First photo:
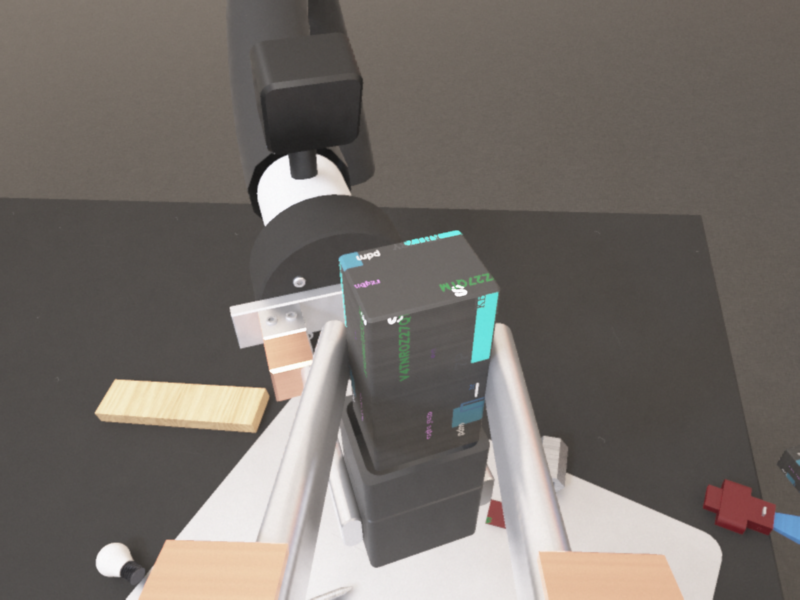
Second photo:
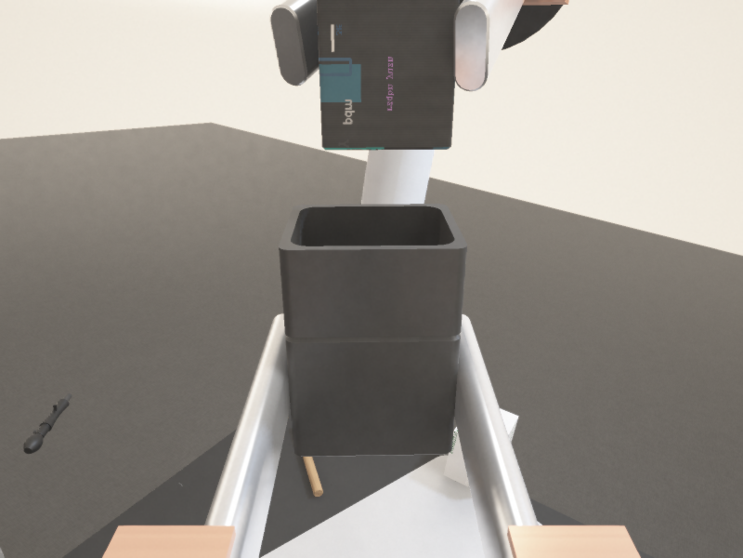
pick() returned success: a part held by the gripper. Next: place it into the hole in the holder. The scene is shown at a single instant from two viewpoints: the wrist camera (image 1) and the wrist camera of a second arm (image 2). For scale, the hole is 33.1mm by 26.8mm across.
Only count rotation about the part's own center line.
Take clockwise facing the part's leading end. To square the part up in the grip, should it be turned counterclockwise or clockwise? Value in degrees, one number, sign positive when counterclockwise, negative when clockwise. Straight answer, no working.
21
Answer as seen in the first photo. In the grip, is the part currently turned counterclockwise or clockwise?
Counterclockwise
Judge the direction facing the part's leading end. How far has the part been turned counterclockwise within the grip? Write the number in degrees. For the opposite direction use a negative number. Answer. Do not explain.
-21
